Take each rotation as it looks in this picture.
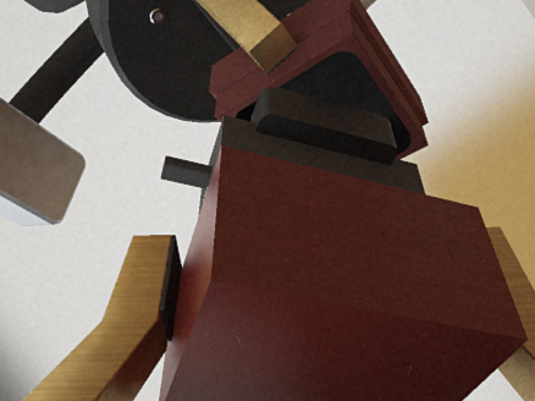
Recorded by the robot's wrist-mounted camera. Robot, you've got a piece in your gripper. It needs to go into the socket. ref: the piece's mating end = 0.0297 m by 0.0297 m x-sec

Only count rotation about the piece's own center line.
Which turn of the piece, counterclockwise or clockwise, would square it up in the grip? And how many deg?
Counterclockwise, 19.2°
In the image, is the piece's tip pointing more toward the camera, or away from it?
Away
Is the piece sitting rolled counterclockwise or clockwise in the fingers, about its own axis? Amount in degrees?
Clockwise, 19.2°
